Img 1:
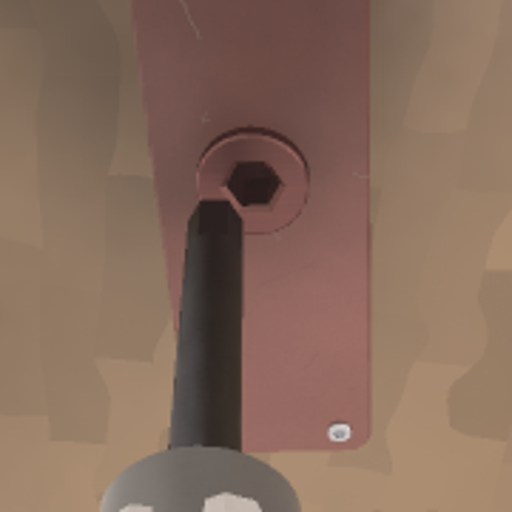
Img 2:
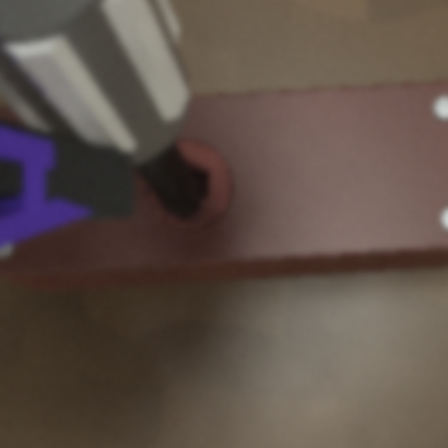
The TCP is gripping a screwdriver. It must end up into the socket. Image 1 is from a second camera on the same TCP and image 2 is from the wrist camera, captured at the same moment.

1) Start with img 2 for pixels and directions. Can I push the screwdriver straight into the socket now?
No. Tilt the screwdriver's rear end 3 deg toward the bottom of the picture, pivoting on its tip. Turn it 2 deg counterclockwise, as seen from its rear end. Move the screwdriver 0.5 mm left and 4.7 mm toward the top of the picture. Then guide it straight in.
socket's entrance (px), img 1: (252, 187)
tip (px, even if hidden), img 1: (215, 219)
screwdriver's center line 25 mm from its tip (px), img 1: (210, 322)
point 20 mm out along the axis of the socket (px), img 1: (244, 260)
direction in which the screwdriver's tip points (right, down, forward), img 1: [-0.06, -0.61, 0.79]
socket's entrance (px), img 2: (187, 182)
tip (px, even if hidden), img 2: (183, 199)
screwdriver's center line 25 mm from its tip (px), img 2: (159, 162)
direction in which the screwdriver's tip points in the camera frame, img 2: [-0.02, 0.04, 1.00]
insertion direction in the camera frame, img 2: [-0.03, -0.01, 1.00]
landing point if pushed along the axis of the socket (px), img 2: (190, 208)
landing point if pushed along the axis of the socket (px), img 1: (220, 189)
